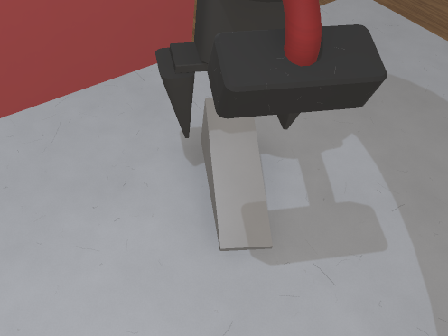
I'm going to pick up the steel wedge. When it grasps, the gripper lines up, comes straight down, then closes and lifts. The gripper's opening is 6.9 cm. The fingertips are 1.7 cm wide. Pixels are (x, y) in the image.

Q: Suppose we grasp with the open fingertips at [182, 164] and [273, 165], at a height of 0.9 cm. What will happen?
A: It's held firmly, and lifts cleanly.
